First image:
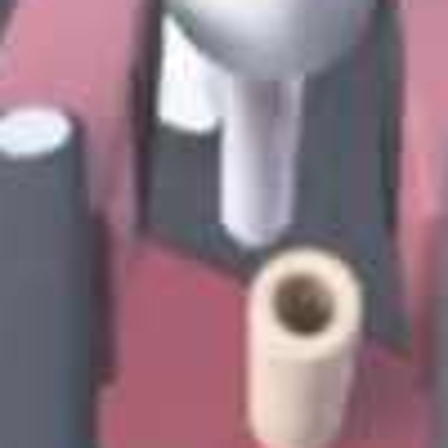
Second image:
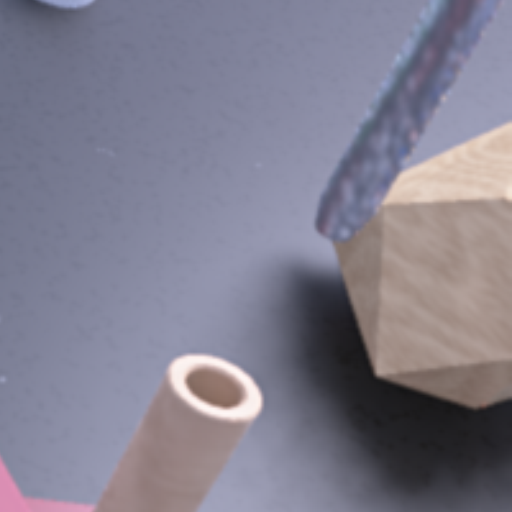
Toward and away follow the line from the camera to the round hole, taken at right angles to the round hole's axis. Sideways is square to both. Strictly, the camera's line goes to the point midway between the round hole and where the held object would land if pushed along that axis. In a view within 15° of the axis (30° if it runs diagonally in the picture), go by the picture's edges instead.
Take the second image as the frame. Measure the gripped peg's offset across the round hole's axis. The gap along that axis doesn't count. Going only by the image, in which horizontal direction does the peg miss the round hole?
Rightward

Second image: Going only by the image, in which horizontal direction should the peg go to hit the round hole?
Leftward

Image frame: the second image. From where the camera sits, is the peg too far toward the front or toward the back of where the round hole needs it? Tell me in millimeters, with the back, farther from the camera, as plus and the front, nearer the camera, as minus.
+6 mm
